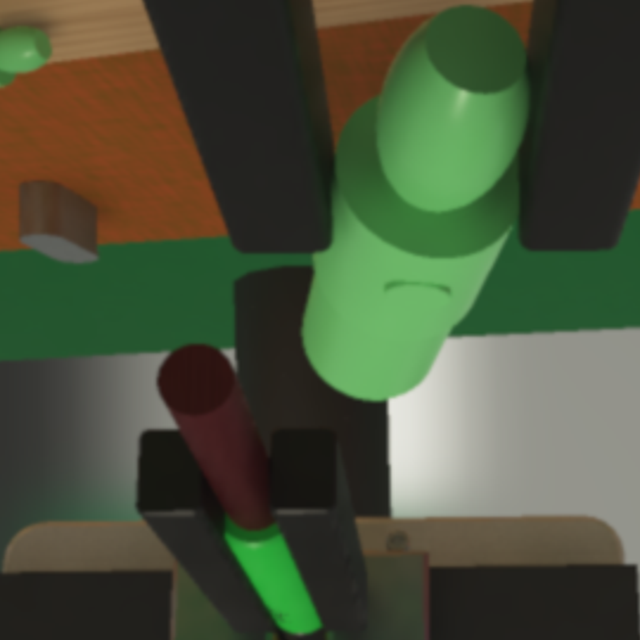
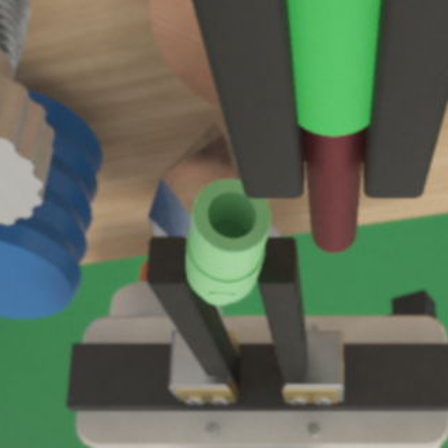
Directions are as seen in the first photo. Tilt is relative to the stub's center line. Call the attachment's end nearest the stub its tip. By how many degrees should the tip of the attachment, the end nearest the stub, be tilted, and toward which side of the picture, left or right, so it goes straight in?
12° to the right
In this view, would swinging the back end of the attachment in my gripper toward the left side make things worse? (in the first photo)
No
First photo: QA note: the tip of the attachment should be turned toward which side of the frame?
Right
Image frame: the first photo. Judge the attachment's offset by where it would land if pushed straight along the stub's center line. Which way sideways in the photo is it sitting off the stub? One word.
right
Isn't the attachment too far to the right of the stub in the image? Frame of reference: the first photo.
Yes
